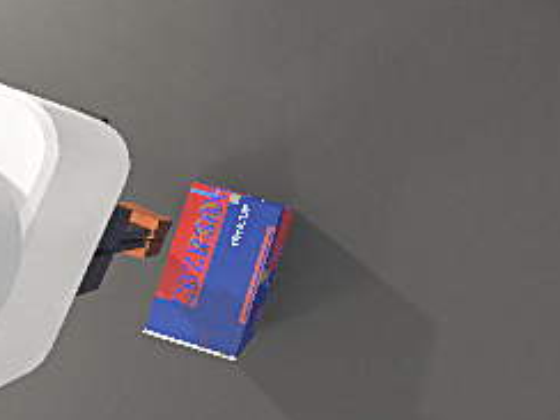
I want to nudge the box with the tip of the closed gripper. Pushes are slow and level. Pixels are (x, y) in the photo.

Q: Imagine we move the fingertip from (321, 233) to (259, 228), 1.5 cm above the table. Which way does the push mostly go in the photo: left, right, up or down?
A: left

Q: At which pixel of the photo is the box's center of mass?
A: (227, 263)

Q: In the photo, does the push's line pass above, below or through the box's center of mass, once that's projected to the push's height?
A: Above it

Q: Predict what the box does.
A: It slides, and turns counterclockwise by about 25° (seen from above).
